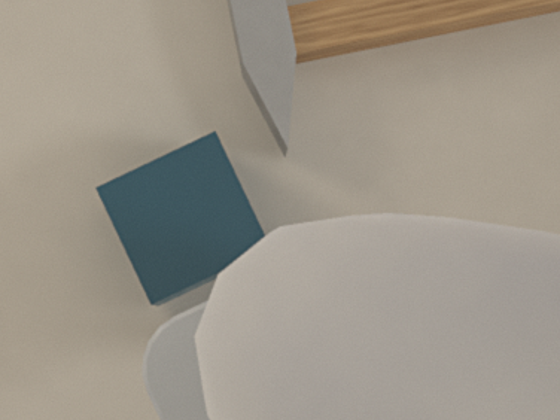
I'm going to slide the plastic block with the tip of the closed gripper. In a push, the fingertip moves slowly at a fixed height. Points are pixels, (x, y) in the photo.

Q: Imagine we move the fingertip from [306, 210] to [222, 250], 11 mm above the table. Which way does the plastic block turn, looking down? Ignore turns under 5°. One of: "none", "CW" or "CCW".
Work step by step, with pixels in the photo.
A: In the photo, it goes mostly left.
The center of mass is at [185, 222].
The push's line passes below the center of mass.
Pushing left, below the center of mass, turns it clockwise.
Answer: CW
